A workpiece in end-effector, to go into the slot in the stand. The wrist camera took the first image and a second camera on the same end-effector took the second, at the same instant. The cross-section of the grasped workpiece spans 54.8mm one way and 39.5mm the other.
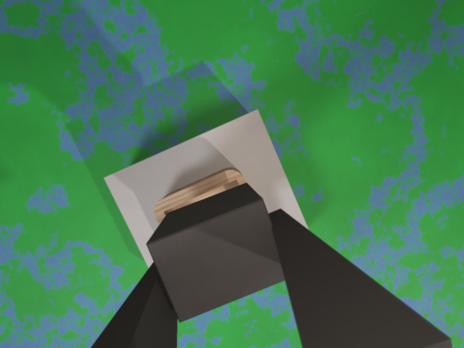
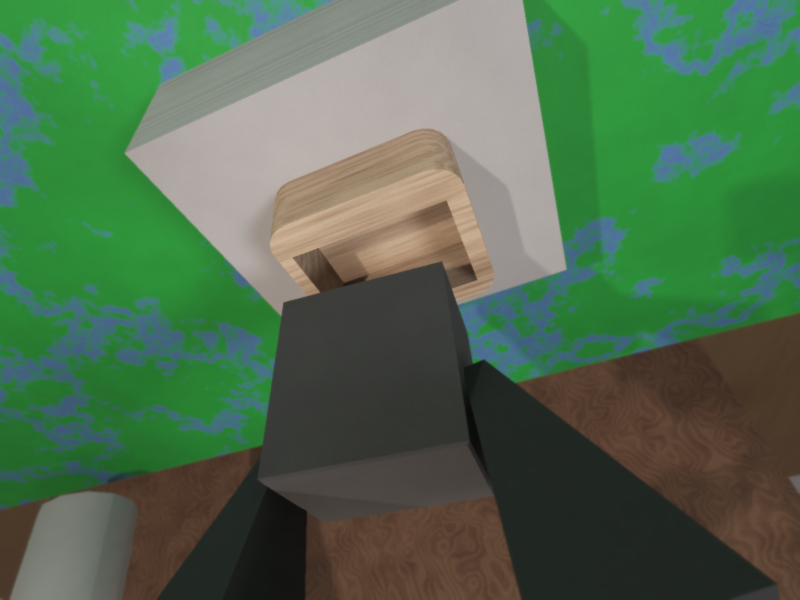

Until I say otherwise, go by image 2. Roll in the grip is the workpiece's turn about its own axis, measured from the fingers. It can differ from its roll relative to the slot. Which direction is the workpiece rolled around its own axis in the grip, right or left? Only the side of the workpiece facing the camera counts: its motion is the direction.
Right
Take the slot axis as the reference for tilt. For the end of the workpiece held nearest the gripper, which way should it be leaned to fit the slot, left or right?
right
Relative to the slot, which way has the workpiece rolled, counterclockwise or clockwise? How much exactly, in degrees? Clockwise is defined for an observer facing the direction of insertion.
Clockwise, 3°
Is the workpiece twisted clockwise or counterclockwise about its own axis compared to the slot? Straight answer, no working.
Clockwise
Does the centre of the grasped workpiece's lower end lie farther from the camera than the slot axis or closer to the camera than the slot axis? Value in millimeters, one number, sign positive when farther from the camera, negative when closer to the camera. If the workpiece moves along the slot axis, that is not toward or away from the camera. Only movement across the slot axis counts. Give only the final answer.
3
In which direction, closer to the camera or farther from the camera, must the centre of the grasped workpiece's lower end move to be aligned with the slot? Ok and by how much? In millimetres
Closer, 3 mm
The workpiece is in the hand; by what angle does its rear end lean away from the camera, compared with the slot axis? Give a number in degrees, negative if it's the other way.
0
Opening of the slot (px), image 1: (212, 221)
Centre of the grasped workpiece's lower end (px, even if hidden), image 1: (218, 224)
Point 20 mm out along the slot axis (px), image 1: (210, 230)
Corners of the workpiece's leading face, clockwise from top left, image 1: (169, 213), (245, 183), (265, 235), (190, 265)
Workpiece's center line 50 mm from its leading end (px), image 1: (220, 253)
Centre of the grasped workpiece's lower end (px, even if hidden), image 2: (380, 316)
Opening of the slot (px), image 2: (389, 269)
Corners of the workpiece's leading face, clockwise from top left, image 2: (286, 301), (440, 261), (464, 329), (332, 360)
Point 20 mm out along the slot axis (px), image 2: (395, 309)
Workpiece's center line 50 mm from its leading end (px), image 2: (384, 452)
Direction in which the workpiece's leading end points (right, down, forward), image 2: [-0.06, -0.75, 0.65]
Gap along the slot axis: 20 mm
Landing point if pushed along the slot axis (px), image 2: (376, 276)
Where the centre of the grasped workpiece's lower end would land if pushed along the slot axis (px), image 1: (219, 217)
